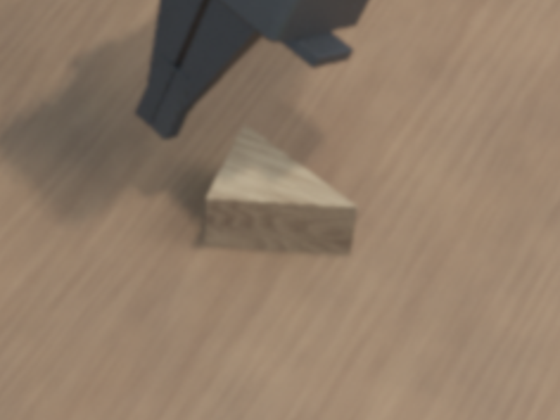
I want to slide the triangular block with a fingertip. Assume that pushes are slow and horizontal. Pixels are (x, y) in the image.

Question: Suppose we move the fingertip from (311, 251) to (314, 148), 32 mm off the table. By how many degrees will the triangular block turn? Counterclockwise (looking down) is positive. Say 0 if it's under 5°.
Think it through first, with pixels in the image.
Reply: In the image, it goes mostly up.
The center of mass is at (267, 200). Projected to the push's height, it's at (268, 183).
The push's line passes right of the center of mass.
Pushing up, right of the center of mass, turns it counterclockwise.
Answer: 68
